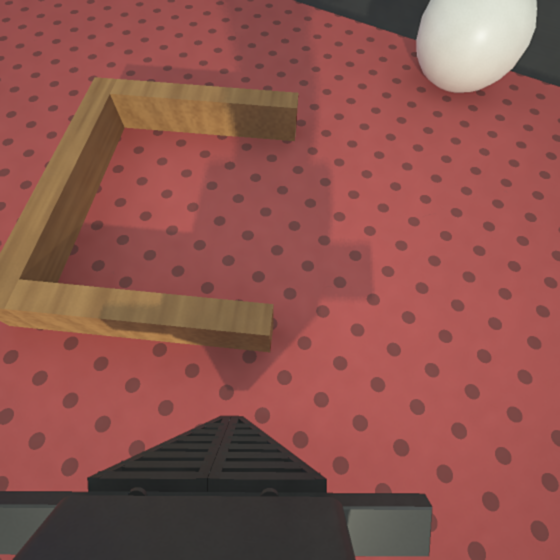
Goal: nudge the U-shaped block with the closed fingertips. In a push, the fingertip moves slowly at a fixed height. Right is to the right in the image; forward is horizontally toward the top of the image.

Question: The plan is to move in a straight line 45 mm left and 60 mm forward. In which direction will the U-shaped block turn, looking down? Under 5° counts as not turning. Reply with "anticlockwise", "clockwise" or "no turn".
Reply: no turn
